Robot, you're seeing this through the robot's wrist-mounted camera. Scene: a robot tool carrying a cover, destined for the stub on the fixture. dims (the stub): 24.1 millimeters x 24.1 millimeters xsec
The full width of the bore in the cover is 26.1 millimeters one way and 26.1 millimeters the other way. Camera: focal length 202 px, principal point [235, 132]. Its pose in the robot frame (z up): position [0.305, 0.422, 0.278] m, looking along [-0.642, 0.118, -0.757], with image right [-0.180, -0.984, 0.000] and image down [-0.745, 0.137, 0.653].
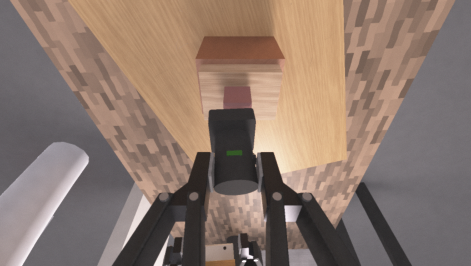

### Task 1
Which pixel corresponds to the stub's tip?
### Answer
[237, 115]
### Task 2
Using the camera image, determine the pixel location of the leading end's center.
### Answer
[231, 125]
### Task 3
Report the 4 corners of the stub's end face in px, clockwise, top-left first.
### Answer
[225, 106], [249, 106], [248, 124], [226, 124]
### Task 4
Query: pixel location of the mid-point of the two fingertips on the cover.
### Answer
[235, 160]
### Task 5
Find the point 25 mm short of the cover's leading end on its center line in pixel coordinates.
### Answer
[233, 148]
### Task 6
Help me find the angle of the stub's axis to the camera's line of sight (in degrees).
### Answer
36
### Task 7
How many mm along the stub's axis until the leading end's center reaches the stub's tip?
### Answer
15.1 mm
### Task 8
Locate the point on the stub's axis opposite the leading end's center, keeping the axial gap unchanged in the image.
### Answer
[237, 126]
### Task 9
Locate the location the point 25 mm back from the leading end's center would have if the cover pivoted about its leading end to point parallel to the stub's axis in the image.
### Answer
[230, 147]
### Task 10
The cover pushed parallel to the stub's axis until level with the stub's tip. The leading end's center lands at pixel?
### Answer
[231, 114]
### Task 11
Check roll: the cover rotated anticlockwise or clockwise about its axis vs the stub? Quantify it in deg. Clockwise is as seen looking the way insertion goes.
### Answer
0°
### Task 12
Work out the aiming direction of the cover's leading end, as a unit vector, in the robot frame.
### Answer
[0.05, 0.06, -1.00]
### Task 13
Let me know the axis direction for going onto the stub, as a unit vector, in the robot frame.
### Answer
[0.00, 0.00, -1.00]
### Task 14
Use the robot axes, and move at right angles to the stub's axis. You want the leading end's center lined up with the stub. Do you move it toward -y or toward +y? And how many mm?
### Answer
4.7 mm -y
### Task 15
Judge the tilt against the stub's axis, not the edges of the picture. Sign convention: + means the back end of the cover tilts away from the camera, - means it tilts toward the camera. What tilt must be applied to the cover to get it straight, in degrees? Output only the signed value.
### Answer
-2
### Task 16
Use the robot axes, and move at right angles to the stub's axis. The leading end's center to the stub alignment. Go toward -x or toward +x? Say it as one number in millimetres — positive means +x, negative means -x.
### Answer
-2.1
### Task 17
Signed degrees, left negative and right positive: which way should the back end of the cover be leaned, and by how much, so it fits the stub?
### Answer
-4°
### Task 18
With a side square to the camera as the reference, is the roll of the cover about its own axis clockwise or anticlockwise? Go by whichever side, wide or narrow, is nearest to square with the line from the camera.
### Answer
Clockwise
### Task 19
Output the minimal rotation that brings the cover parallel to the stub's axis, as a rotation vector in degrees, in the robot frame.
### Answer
[-3, 3, 0]
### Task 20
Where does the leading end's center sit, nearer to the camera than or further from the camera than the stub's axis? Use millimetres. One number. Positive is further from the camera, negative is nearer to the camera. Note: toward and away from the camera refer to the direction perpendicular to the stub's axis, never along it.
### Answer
-1.2
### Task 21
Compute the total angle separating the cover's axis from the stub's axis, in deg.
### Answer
5
